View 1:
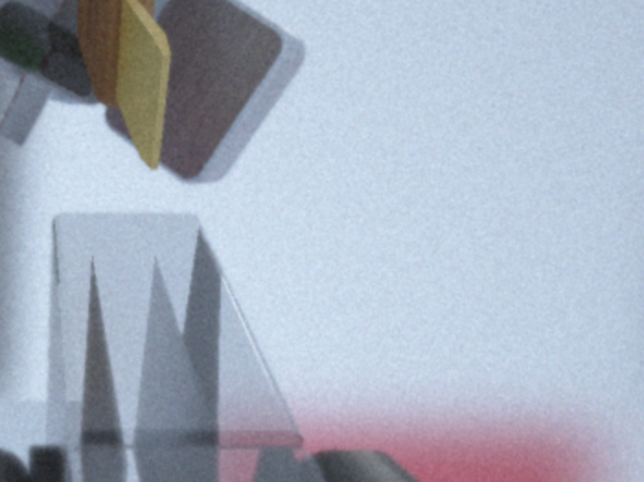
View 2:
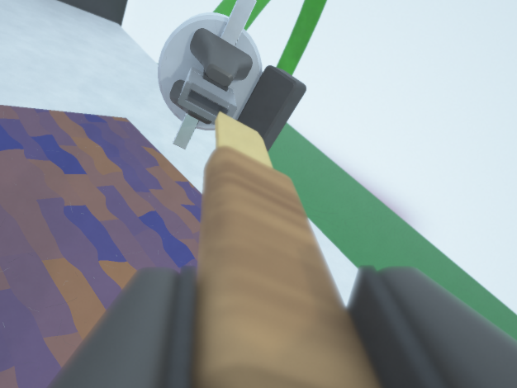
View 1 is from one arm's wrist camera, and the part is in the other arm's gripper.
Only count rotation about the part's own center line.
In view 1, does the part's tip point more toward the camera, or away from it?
toward

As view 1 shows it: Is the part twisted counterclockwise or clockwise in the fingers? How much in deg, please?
28° counterclockwise

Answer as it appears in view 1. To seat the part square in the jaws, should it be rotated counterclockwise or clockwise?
clockwise
